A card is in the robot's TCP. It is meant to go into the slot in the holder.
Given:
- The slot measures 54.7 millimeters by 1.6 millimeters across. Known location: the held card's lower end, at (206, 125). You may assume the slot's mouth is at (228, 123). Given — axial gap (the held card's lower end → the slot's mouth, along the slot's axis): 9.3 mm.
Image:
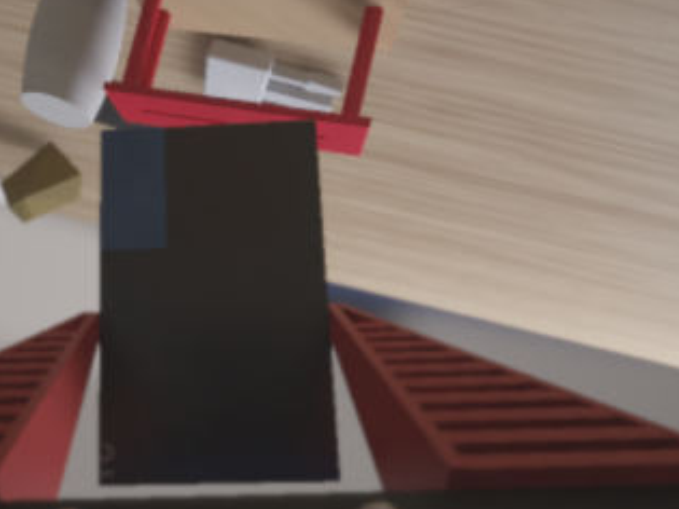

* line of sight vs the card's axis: 61°
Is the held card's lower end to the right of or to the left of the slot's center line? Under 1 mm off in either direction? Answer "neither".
left
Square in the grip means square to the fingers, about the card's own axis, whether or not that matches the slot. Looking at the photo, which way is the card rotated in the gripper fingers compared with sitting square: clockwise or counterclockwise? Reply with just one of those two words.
counterclockwise
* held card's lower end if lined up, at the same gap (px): (220, 154)
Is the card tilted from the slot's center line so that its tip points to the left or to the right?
left
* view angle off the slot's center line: 65°
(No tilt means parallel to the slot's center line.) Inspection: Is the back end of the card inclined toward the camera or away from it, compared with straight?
The back end is inclined 6° toward the camera.
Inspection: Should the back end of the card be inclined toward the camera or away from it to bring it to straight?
The back end should be inclined 6° away from the camera.
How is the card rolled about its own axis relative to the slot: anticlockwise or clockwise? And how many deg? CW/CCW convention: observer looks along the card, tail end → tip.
8° clockwise
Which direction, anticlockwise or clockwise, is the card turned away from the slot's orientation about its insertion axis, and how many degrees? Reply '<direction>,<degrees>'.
clockwise,8
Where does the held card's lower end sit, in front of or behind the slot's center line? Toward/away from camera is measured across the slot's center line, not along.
in front
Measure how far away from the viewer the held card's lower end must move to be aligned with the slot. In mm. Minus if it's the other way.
+16.2
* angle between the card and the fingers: 55°
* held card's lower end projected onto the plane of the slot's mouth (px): (215, 90)
